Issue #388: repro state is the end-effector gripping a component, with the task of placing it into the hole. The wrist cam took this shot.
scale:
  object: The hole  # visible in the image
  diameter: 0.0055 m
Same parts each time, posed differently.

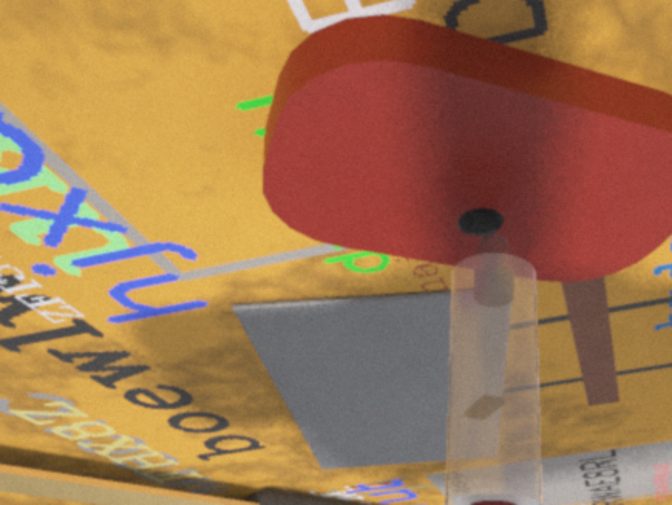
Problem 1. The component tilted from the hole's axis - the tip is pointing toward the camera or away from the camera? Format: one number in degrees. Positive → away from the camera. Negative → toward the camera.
0
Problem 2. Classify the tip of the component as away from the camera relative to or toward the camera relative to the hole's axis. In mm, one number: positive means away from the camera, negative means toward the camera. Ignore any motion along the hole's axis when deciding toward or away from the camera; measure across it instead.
-0.1
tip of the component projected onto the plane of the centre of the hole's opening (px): (491,220)
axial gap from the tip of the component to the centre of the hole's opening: 3.0 mm

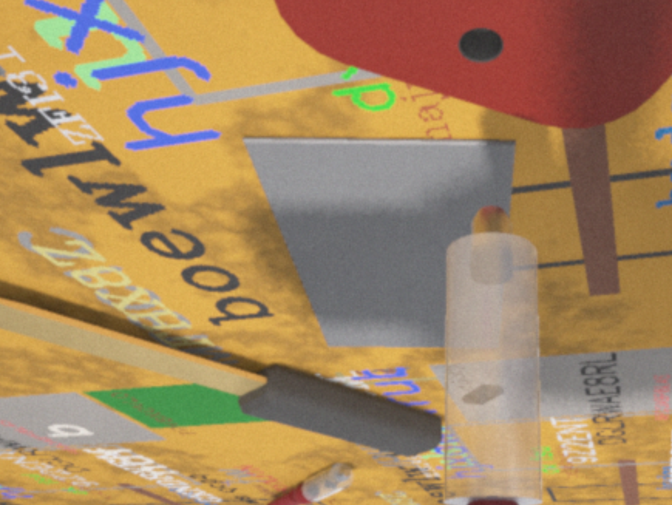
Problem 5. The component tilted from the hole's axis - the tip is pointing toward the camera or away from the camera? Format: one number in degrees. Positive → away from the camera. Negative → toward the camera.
-6
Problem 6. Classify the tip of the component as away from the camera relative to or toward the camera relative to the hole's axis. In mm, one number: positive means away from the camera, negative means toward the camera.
-0.1
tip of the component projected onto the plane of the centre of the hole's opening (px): (491,45)
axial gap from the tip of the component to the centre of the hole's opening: 25.9 mm

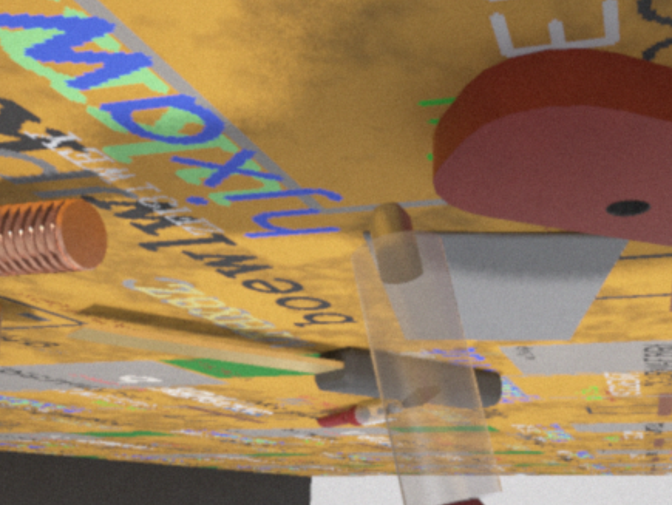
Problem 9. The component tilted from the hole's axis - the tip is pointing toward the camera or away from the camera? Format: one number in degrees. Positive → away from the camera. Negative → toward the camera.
2
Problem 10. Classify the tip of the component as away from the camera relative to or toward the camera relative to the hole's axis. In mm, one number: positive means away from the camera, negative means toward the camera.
-16.0
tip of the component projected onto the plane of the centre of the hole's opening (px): (388,160)
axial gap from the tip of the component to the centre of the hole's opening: 5.8 mm

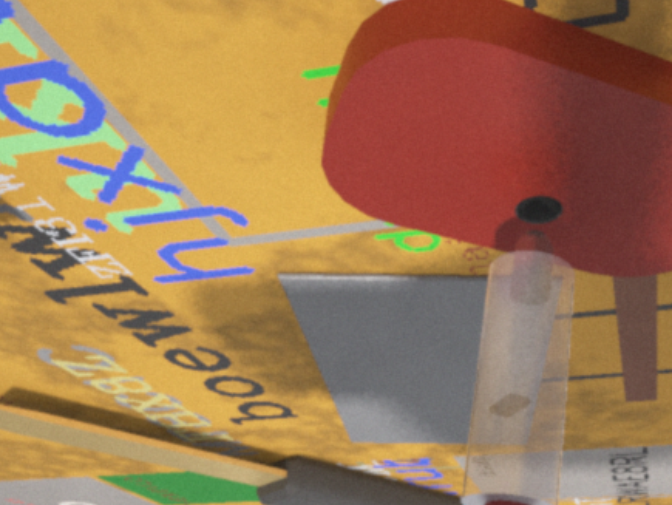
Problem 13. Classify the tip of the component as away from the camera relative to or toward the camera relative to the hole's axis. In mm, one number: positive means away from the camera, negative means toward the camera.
1.3
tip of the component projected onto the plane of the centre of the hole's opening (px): (534,216)
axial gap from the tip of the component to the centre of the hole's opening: 3.1 mm

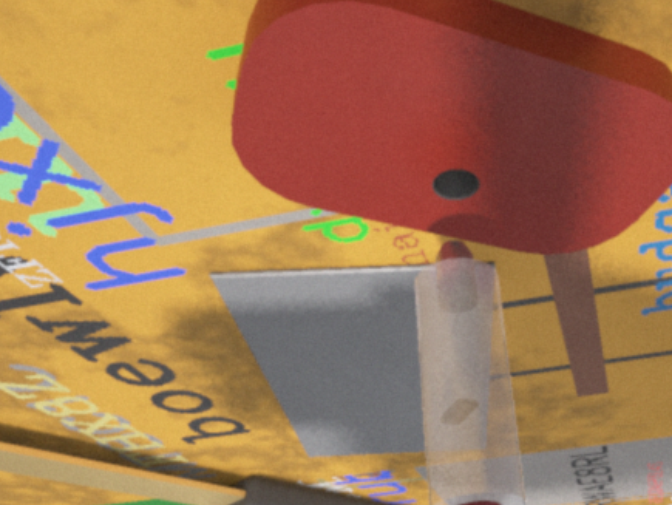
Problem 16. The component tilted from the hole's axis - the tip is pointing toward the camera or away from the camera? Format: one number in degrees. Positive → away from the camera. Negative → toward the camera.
0
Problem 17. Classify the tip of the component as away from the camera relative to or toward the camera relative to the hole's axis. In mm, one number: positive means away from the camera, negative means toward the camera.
4.5
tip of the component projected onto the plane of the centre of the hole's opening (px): (451,207)
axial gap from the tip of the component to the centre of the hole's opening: 6.2 mm

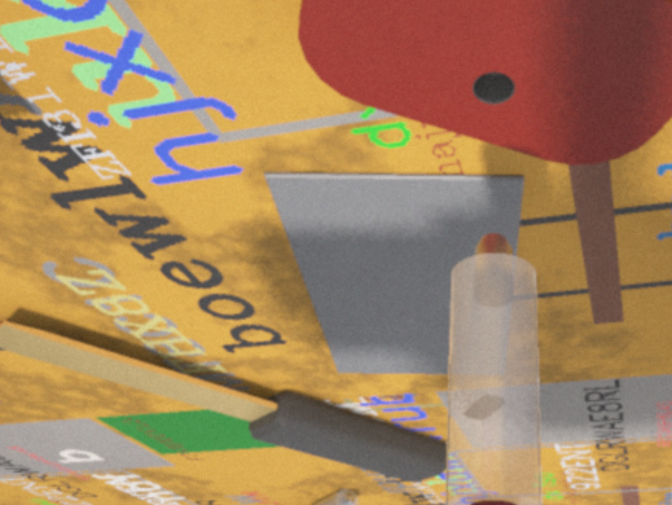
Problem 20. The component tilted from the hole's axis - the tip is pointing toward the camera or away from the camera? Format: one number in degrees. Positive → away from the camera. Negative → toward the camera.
0
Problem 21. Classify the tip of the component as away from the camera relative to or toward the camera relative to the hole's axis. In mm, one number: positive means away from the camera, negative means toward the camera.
0.0
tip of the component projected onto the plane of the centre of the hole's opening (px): (493,88)
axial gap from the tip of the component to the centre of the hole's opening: 25.2 mm

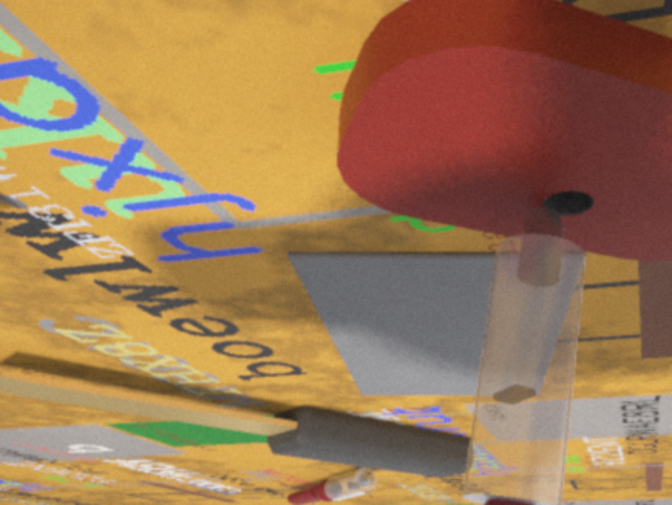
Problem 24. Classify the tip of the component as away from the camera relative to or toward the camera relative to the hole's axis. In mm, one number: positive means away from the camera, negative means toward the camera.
0.6
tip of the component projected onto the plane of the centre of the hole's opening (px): (545,207)
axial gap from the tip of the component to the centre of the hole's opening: 0.8 mm

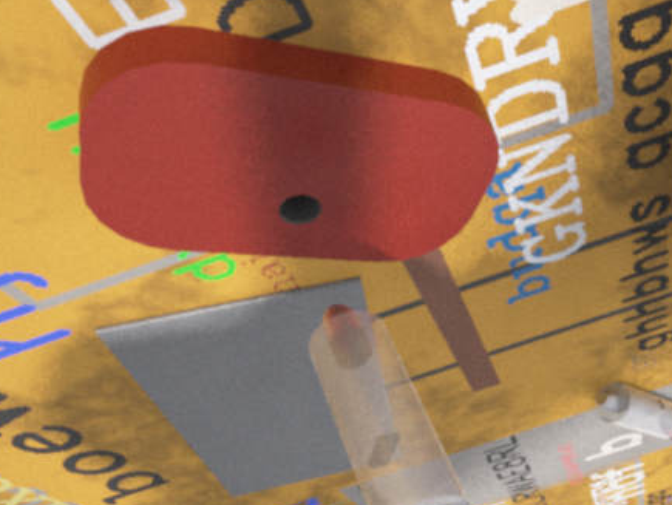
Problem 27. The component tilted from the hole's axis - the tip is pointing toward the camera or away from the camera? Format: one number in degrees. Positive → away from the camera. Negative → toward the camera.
10
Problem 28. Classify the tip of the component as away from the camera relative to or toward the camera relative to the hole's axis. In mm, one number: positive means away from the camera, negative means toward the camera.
3.4
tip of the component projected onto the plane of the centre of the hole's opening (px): (319,223)
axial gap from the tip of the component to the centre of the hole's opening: 15.6 mm
